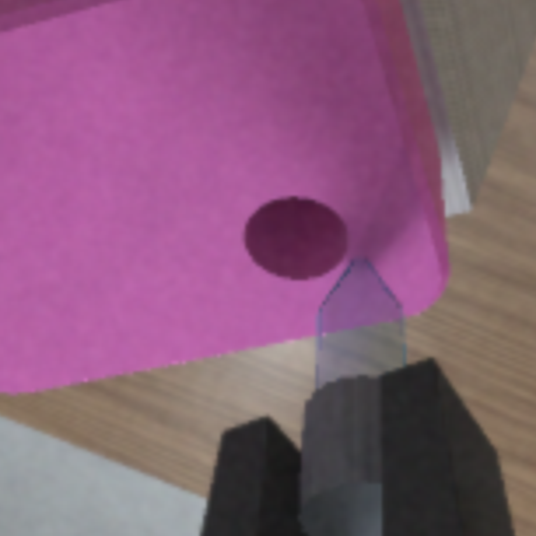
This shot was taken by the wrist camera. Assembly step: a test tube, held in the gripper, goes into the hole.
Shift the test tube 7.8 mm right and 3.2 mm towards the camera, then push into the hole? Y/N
No. That move goes the wrong way. Shift the test tube 7.8 mm left and 3.2 mm towards the camera. Then push it straight in.
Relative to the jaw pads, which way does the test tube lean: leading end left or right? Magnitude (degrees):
right, 0.1°
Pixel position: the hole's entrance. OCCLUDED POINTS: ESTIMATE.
(296, 240)
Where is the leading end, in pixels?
(360, 265)
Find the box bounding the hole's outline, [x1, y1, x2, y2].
[243, 197, 348, 279]
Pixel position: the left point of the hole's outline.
(243, 237)
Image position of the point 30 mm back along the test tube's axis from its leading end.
(362, 465)
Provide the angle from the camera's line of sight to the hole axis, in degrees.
39.0°
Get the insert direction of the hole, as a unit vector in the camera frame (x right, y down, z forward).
[0.00, -0.73, 0.69]
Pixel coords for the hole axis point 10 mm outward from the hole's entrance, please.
(291, 296)
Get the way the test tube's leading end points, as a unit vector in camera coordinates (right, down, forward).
[-0.01, -0.75, 0.67]
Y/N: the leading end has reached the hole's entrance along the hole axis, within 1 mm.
yes
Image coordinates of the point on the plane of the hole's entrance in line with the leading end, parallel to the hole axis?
(360, 264)
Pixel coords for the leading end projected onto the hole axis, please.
(296, 241)
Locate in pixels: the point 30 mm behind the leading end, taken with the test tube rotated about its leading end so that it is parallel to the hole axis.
(358, 459)
